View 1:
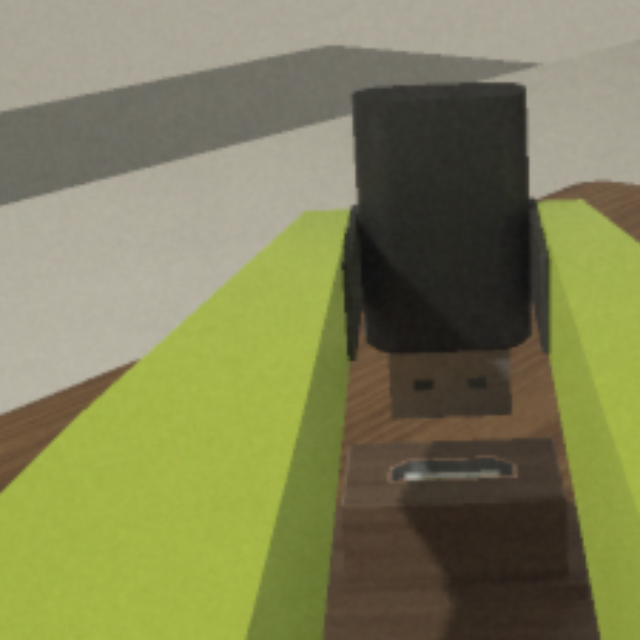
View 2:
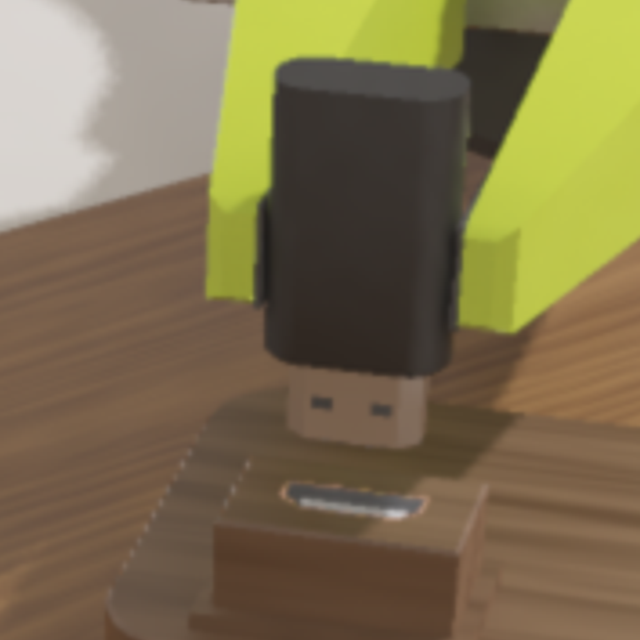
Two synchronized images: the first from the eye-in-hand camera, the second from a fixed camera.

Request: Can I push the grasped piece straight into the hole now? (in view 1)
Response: Yes. It's lined up and straight, so slide it straight in.
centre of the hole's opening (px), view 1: [452, 468]
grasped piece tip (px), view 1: [451, 410]
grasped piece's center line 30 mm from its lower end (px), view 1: [441, 163]
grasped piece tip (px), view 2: [354, 435]
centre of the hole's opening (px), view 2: [352, 501]
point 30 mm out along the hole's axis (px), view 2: [365, 230]
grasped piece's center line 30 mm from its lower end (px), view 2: [367, 157]
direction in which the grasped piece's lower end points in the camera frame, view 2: [0.00, 0.81, 0.59]
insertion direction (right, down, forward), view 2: [0.00, 0.81, 0.59]
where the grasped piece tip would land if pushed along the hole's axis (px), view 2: [350, 501]
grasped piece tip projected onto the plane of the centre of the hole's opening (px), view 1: [453, 468]
